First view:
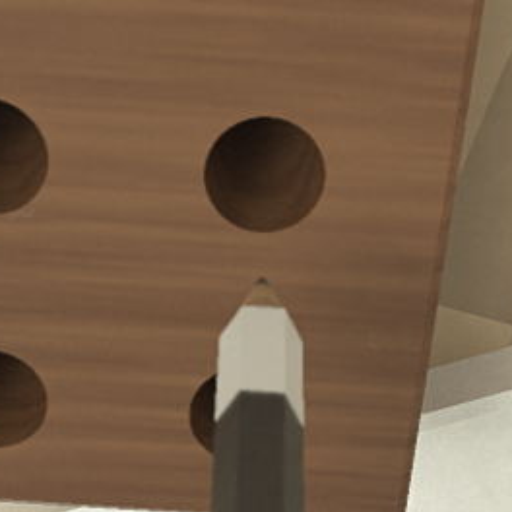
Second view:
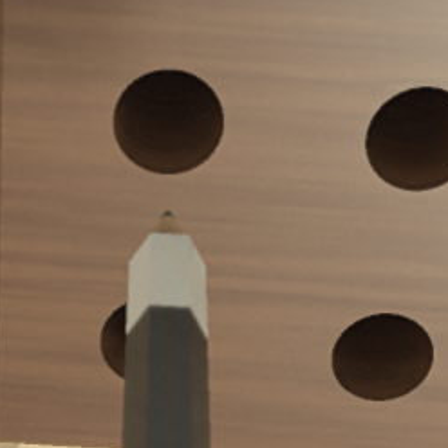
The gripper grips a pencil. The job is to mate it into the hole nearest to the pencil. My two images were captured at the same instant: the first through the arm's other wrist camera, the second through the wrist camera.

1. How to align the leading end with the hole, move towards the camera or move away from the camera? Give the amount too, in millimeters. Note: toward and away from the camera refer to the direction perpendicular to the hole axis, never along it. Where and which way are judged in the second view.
0 mm
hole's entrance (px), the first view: [264, 175]
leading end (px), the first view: [262, 280]
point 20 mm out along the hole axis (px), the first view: [263, 268]
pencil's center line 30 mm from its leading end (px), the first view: [258, 460]
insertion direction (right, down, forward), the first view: [0.03, -0.66, 0.75]
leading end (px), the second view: [167, 213]
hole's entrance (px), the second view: [168, 122]
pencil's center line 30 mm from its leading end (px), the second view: [166, 368]
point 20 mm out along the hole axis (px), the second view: [166, 205]
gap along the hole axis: 22 mm
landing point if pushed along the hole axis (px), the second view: [169, 121]
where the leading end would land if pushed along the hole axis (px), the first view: [263, 177]
